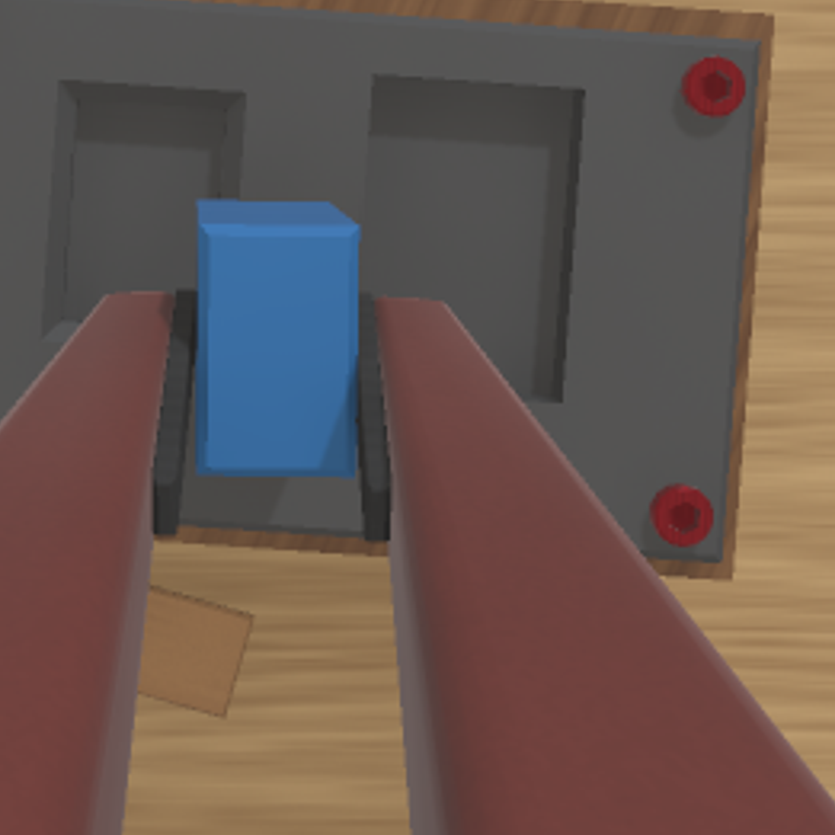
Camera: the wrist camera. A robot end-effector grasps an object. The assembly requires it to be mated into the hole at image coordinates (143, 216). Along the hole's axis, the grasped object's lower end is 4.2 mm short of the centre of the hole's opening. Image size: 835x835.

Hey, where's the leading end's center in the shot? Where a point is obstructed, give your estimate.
[261, 303]

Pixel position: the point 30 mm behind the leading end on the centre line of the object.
[277, 351]

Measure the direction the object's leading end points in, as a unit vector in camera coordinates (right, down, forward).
[0.01, -0.02, 1.00]

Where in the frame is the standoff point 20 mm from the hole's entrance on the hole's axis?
[139, 232]

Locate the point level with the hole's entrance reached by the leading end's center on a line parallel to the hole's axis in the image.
[258, 298]

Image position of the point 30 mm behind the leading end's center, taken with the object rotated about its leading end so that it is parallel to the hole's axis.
[280, 348]

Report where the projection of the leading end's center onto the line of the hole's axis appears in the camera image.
[142, 219]

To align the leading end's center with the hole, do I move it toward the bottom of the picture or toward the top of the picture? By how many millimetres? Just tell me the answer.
up, 8.9 mm

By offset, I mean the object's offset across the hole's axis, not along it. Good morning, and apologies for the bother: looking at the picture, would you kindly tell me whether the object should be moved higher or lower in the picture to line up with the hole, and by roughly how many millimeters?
Higher, by 8.9 mm

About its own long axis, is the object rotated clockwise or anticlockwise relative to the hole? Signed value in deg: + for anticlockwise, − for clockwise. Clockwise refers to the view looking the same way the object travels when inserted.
3

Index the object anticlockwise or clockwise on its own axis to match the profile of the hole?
clockwise

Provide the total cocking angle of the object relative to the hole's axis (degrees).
1 degree
